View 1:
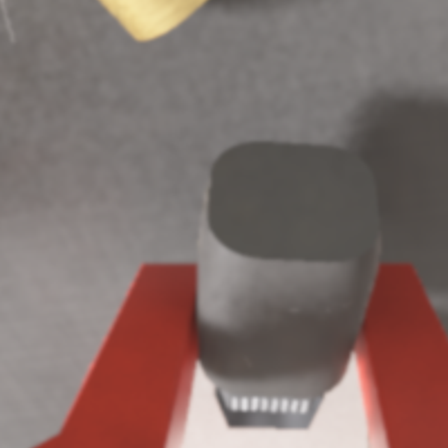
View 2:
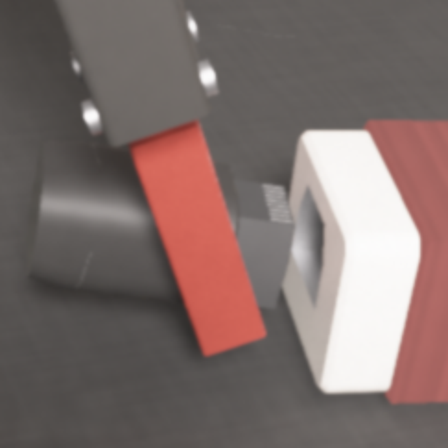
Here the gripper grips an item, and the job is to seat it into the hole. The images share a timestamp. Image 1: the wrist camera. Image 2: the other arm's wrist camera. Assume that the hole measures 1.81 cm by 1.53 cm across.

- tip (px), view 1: (269,368)
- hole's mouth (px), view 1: (269,387)
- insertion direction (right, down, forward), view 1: [0.00, 0.75, 0.66]
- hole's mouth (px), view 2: (309,242)
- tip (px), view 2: (279,243)
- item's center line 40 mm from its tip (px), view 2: (42,210)
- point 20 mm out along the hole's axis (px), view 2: (193,243)
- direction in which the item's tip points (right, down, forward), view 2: [0.97, 0.11, 0.21]
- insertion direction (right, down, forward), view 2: [0.98, -0.03, 0.20]
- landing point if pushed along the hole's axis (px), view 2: (309,243)
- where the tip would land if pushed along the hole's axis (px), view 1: (269,387)

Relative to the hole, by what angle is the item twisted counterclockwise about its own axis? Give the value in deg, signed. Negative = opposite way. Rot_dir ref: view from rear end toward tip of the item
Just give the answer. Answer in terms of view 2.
+1.2

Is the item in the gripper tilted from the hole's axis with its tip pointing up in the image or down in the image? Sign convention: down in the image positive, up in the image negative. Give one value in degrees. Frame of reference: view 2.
+8.1

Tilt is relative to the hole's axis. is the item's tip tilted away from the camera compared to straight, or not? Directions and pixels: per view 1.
yes

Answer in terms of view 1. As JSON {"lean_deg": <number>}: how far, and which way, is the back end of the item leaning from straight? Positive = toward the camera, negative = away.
{"lean_deg": 6.8}
